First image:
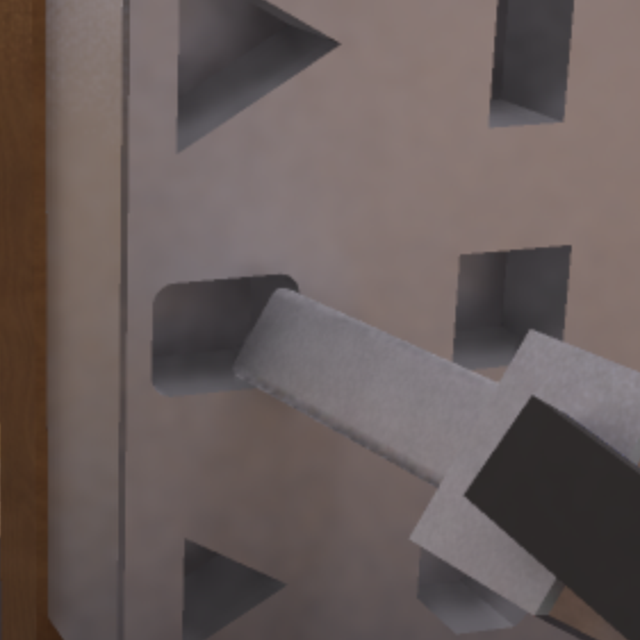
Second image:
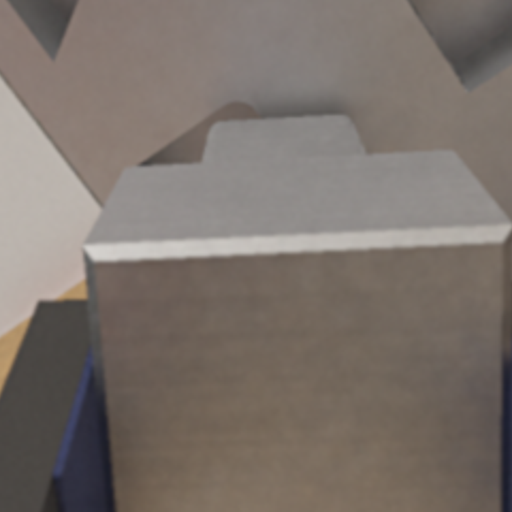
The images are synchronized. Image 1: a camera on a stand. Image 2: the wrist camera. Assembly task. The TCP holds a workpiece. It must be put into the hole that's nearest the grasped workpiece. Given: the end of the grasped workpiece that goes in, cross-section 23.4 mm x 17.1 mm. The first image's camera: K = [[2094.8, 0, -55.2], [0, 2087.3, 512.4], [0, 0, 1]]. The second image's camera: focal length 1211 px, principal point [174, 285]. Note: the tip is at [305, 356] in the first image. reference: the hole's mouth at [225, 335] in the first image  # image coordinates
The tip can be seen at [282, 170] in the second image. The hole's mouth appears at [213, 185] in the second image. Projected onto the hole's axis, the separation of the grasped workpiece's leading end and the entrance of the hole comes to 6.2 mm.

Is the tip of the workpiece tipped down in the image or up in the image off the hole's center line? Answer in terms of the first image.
Down
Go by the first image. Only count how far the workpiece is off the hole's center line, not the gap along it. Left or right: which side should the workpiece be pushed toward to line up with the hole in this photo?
left
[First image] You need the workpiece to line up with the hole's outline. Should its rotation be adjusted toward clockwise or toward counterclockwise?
It should be adjusted toward counterclockwise.
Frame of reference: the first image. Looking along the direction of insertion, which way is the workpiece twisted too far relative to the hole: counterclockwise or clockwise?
clockwise
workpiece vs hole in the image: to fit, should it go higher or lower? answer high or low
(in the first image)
high
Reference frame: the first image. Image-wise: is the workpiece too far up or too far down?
Too far down
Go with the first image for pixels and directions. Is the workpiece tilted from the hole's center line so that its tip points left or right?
Left
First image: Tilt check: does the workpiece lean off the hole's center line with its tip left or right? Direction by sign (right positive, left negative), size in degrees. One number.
-4
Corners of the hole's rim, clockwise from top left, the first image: [152, 285], [300, 272], [295, 384], [151, 398]
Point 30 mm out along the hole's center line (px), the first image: [292, 387]
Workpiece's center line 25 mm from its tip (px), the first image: [377, 392]
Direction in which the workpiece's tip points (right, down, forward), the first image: [-0.31, -0.30, 0.90]
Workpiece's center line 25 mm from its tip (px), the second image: [285, 205]
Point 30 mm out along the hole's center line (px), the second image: [197, 244]
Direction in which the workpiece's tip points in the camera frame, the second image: [0.07, -0.29, 0.95]
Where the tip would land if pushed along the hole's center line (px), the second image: [283, 159]
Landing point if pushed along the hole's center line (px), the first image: [291, 346]
